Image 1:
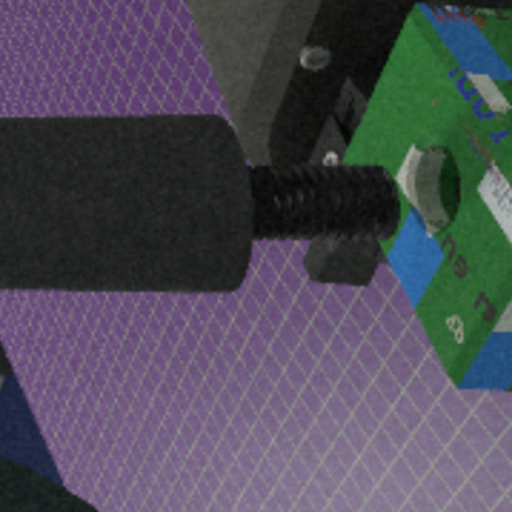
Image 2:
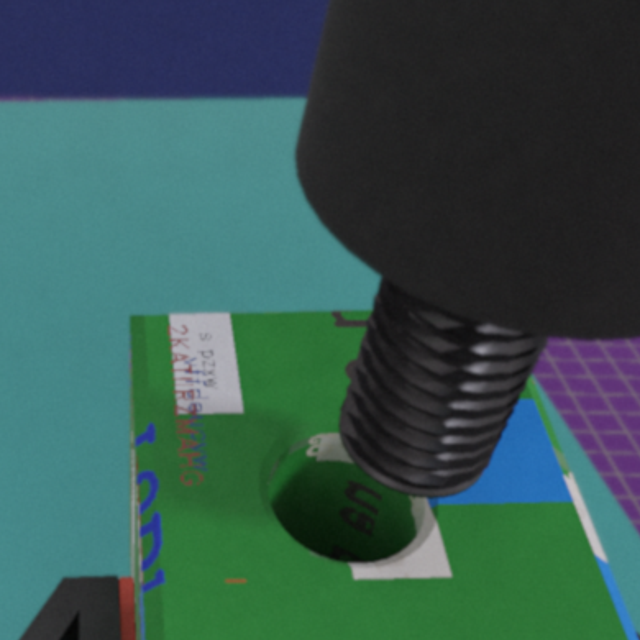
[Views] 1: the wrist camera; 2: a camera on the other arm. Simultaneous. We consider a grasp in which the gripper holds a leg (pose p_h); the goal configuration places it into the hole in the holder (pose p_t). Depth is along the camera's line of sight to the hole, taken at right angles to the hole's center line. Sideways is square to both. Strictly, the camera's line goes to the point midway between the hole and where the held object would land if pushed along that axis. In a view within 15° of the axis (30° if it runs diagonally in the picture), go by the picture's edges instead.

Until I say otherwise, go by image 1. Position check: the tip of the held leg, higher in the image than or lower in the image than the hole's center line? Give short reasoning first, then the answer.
Tip at (382,202), hole at (432,186)
Gap along the axis ≈ 5.3 mm
Pushed straight in, it lands at (422,205)
Its miss has a component of 19.7 px toward the bottom of the picture
Scale that way ≈ 7.91 px/mm
Offset = 19.7 / 7.91 = 2.5 mm
Answer: lower
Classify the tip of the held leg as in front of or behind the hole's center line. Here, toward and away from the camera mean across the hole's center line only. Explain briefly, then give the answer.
Image 1: tip at (382,202), hole at (432,186)
Image 2: tip at (411,439), hole at (347,488)
Let g be the gap along the axis, d the offset away from image 1's camera, and s the offset downward in image 1
s ≈ 2.5 mm
In image 1 it looks 5.8 mm out along the axis: 0.86 g + 0.5 d = 5.8
In image 2 it looks 3.2 mm across the axis (right is positive): 0.91 d + 0.42 s = 3.2
Solving: g = 5.4 mm, d = 2.4 mm
Answer: behind
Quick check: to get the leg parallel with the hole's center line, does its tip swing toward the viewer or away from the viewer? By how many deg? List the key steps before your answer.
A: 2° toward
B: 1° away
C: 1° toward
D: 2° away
Tip at (382,202)
30 mm back along its center line: (151,202)
If it were straight, that would be at (153,186)
The difference has a component of 2.8 px away from the viewer
At about 2.64 px/mm, that's 2.8 / 2.64 = 1.1 mm
Its rear end leans asin(1.1 / 30) = 2° that way, so its tip points toward the viewer
Answer: D
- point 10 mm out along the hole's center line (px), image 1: (355,180)
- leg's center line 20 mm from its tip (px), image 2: (504,201)
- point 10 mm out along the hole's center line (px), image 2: (369,395)
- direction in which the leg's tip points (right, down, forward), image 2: [-0.05, 0.74, 0.67]
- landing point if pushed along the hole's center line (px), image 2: (397,487)
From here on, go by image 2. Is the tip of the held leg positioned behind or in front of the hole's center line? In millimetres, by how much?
behind, 1.4 mm
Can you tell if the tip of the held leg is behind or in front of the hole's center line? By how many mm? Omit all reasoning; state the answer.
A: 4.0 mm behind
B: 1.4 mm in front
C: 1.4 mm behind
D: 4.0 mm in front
C
